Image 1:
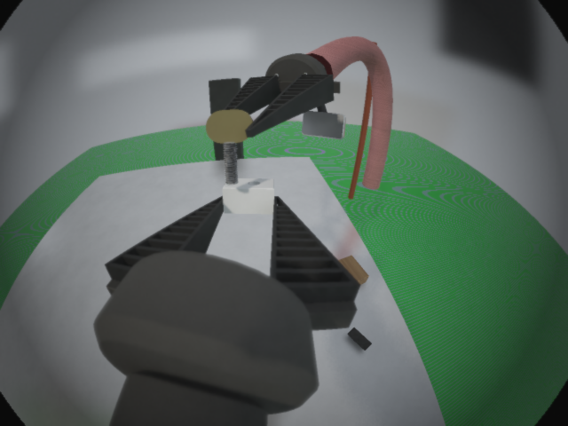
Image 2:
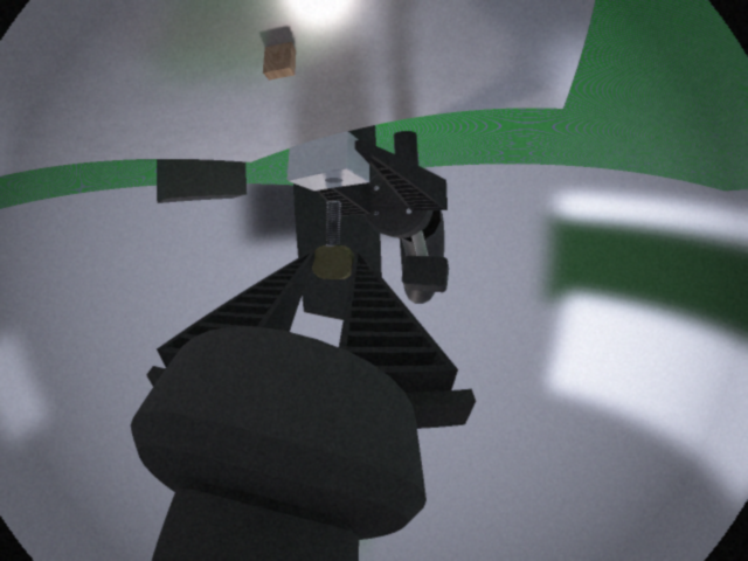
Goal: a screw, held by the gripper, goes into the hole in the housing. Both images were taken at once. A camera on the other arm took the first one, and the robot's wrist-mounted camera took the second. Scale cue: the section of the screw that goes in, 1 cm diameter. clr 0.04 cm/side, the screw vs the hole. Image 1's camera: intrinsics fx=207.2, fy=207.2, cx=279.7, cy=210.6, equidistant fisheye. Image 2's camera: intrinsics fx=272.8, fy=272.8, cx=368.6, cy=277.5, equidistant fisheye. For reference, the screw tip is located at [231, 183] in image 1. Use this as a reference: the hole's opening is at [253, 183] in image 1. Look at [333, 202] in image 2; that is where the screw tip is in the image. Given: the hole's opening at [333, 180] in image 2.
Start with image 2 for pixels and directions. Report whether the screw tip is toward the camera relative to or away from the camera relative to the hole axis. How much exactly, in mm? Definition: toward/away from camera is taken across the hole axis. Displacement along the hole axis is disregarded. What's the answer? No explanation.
27.3 mm away
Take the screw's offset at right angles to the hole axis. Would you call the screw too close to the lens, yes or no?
No
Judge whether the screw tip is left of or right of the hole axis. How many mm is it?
0.5 mm right
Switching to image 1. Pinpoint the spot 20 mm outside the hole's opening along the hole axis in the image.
[253, 159]
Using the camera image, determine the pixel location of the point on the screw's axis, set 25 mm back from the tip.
[230, 148]
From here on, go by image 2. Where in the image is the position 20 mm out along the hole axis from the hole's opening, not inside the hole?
[332, 213]
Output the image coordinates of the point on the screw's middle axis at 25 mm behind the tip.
[332, 238]
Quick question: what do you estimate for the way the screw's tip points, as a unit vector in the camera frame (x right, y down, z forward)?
[0.02, -1.00, -0.06]
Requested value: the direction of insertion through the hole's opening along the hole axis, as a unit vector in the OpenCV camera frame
[0.01, -1.00, -0.05]
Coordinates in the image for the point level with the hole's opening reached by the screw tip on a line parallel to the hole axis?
[334, 192]
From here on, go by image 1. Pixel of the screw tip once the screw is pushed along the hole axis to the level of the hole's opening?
[232, 192]
